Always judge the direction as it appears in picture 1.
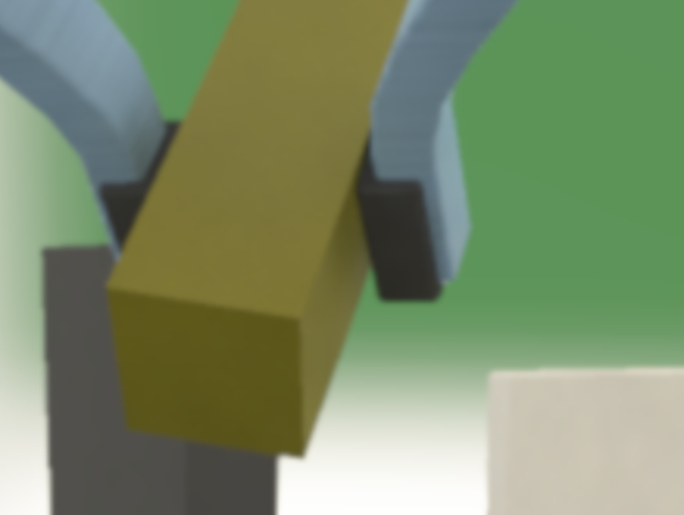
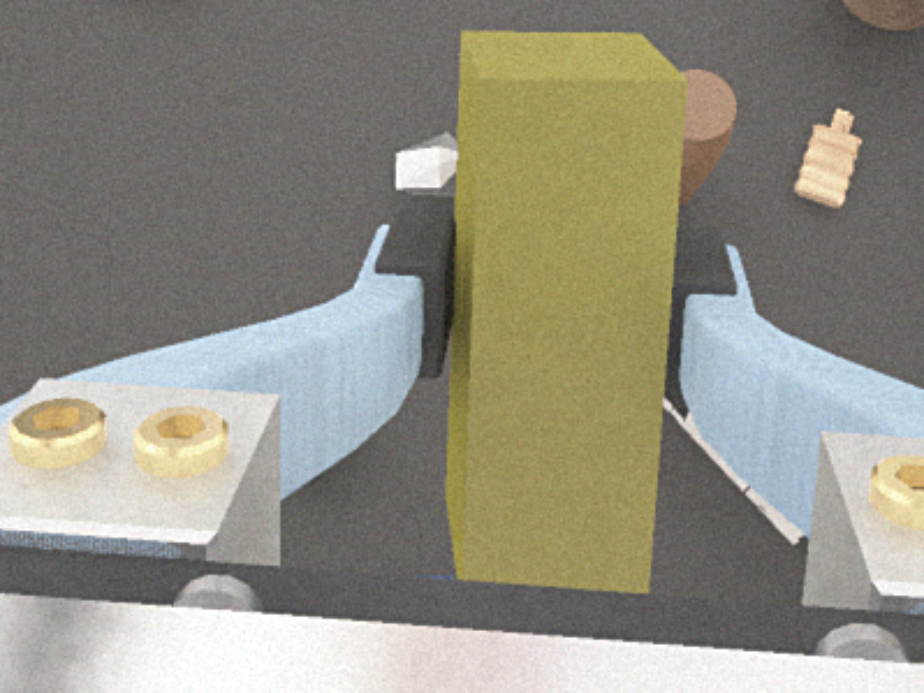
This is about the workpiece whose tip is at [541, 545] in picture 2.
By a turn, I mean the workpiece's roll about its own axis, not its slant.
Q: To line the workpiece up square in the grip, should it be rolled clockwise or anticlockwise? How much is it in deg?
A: 11 deg anticlockwise
